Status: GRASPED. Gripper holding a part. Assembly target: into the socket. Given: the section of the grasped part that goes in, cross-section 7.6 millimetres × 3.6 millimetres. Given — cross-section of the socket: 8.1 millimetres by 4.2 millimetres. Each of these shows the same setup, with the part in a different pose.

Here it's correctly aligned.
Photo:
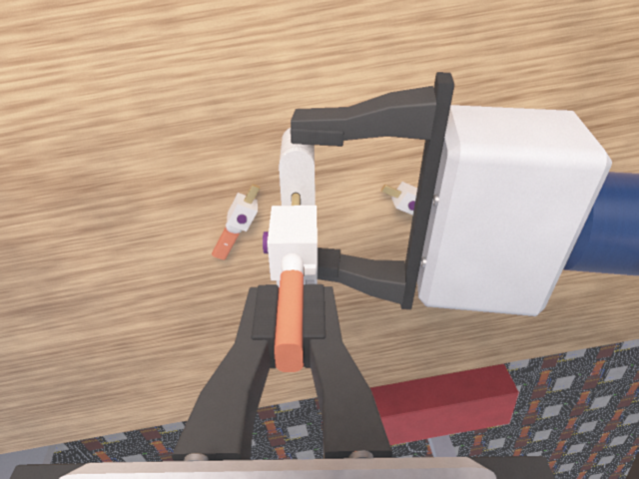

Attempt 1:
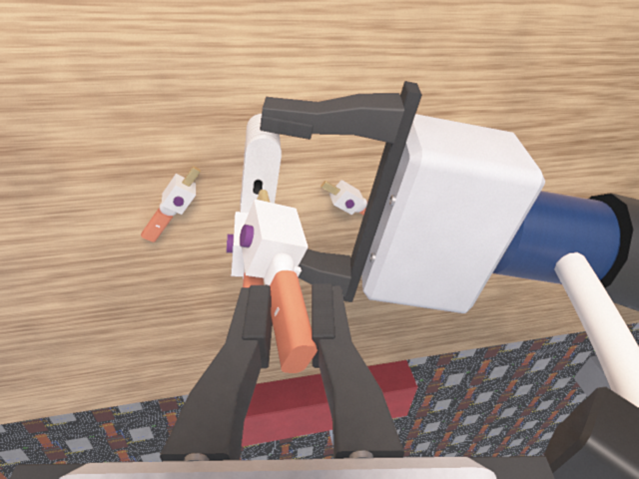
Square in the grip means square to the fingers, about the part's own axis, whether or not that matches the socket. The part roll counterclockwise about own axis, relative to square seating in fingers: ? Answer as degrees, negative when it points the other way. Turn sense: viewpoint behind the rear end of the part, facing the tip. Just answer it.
-24.5

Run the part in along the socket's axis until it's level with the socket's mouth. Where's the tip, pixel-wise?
(261,187)

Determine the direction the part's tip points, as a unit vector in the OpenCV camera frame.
[-0.23, -0.65, 0.72]

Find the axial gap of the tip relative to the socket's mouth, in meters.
0.007

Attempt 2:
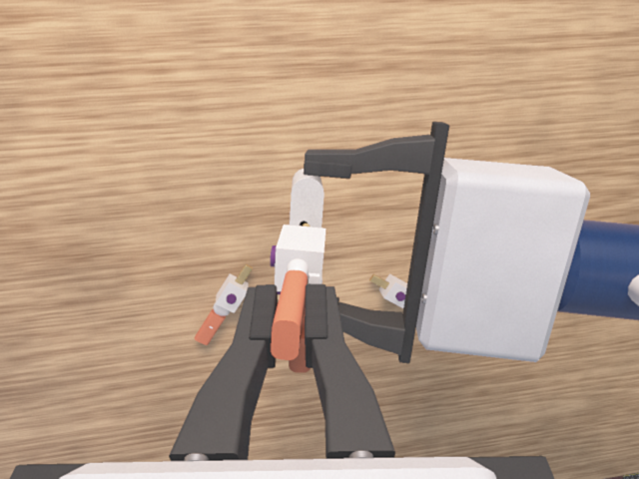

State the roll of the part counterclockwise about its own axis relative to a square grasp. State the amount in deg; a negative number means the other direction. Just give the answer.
-4.8

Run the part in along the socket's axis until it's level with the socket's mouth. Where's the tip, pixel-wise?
(306,229)

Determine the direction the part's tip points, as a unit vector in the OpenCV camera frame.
[0.04, -0.40, 0.92]

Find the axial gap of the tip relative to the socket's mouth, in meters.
0.002

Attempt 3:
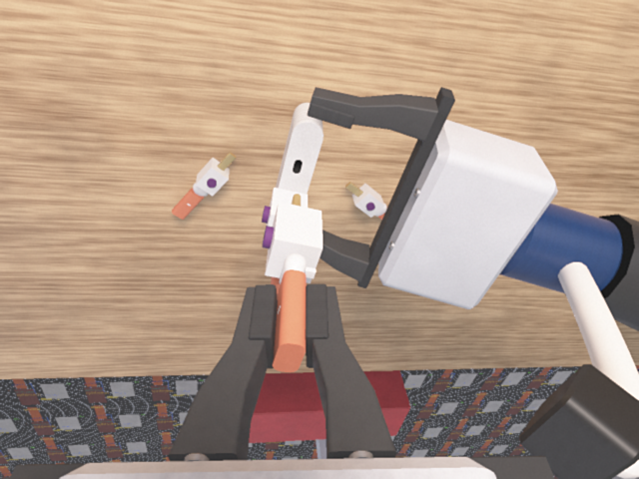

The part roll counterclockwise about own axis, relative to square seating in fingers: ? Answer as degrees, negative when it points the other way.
-15.1

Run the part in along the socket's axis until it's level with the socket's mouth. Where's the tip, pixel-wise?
(297,166)

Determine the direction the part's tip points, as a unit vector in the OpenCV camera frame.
[-0.02, -0.63, 0.78]

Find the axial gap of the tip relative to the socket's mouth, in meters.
0.030

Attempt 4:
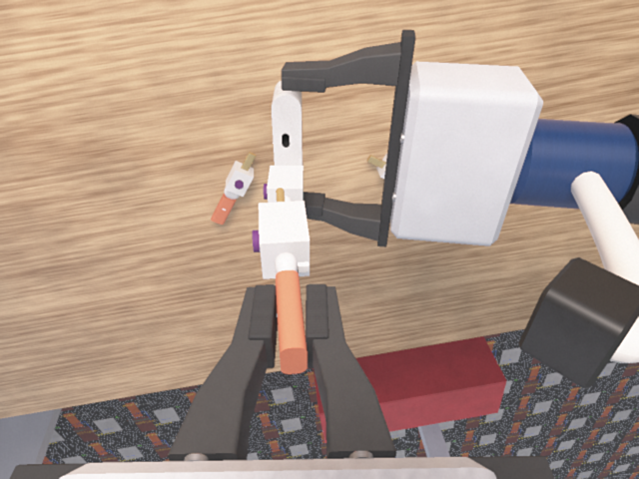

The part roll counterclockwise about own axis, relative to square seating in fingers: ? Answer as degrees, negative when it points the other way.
-1.0

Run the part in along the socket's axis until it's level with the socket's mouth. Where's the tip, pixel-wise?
(285,142)

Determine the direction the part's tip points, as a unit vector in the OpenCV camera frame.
[-0.11, -0.67, 0.74]

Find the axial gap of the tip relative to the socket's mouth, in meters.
0.049

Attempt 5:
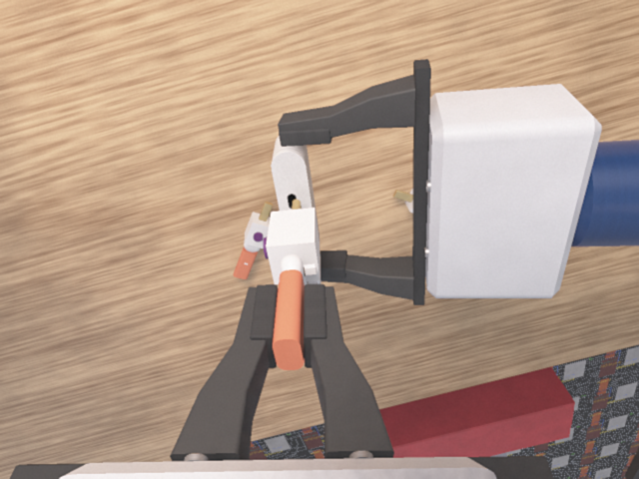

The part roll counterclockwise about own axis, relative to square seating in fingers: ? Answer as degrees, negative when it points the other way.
6.2

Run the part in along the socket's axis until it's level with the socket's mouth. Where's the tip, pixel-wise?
(297,202)

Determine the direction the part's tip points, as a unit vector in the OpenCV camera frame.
[-0.01, -0.58, 0.81]

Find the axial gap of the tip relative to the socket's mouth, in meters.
0.003

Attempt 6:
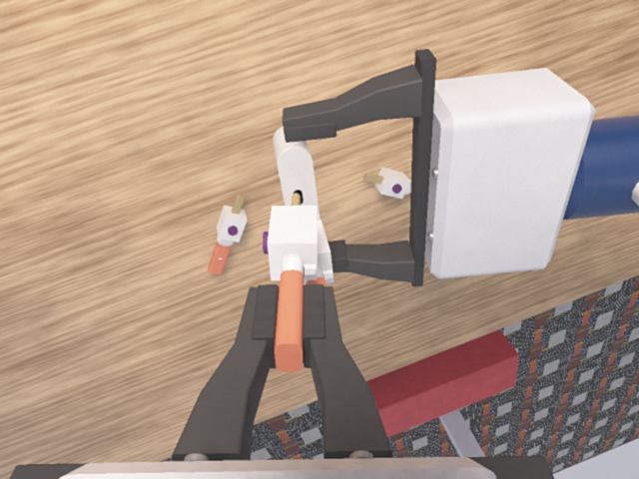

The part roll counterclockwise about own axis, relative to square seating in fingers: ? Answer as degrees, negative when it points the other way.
0.0

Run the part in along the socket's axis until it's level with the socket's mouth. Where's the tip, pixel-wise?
(295,197)

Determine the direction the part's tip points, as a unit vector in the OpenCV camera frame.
[-0.02, -0.63, 0.78]

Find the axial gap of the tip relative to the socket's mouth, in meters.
0.002

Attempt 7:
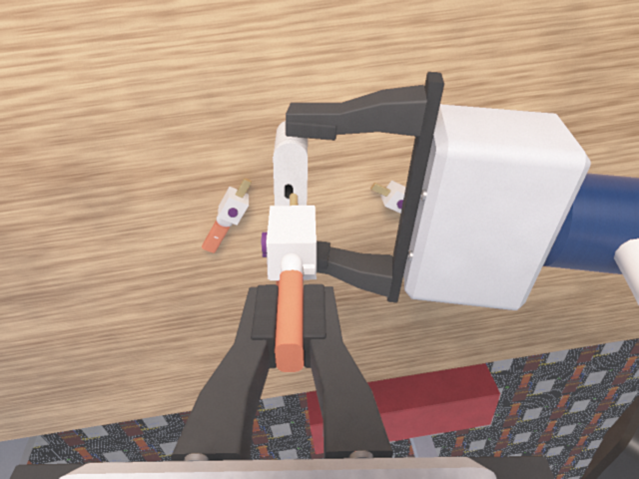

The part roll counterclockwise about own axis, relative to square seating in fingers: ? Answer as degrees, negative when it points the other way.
0.0

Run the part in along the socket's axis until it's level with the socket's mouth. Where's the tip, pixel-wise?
(294,191)

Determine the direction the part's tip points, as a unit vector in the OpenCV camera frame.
[-0.03, -0.63, 0.78]

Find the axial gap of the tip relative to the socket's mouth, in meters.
0.007
